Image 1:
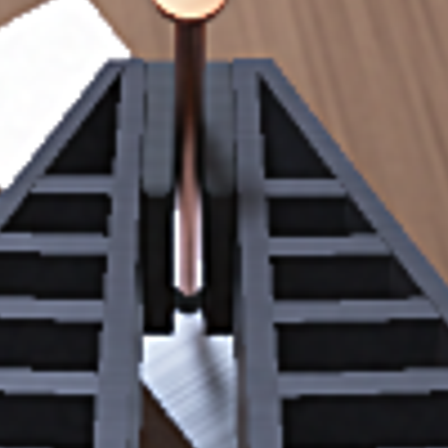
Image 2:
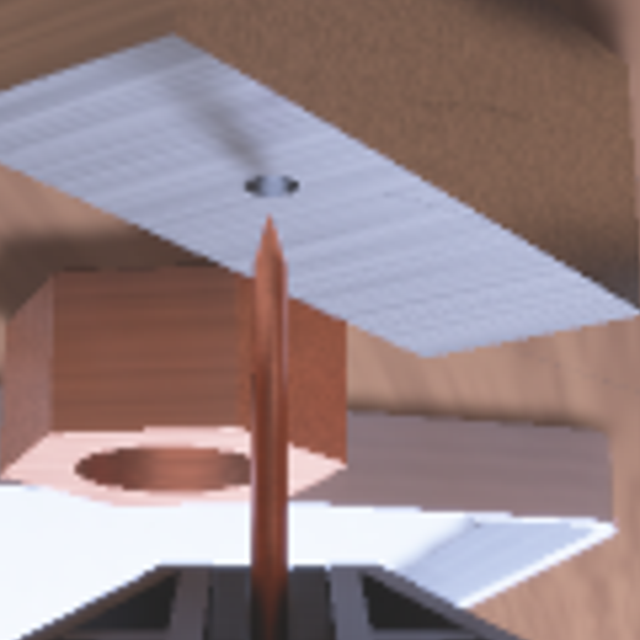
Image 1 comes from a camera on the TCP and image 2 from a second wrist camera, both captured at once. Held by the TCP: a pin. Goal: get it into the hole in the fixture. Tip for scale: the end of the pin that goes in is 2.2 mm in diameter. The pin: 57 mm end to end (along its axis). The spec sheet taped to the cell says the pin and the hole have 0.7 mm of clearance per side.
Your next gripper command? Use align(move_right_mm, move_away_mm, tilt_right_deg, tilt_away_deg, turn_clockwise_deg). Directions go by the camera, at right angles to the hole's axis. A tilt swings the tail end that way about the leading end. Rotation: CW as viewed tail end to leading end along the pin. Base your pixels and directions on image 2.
align(0.1, 0.4, 0, 0, 0)
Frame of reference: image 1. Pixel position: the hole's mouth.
[187, 298]
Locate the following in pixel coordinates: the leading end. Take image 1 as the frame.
[188, 294]
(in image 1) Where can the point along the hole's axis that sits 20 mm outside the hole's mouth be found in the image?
[187, 218]
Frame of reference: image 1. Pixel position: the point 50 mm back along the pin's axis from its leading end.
[189, 38]
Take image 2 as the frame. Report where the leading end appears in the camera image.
[269, 217]
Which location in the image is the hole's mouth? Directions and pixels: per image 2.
[271, 186]
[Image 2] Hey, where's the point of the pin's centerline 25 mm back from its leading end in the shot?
[269, 616]
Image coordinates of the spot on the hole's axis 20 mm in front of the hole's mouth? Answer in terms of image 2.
[271, 497]
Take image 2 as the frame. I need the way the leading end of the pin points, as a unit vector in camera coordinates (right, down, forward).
[0.00, -0.96, 0.26]
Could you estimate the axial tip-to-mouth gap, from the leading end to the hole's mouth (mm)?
2 mm
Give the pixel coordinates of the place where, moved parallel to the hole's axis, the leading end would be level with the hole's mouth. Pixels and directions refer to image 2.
[269, 183]
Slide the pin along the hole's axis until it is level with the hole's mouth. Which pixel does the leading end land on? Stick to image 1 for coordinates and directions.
[188, 302]
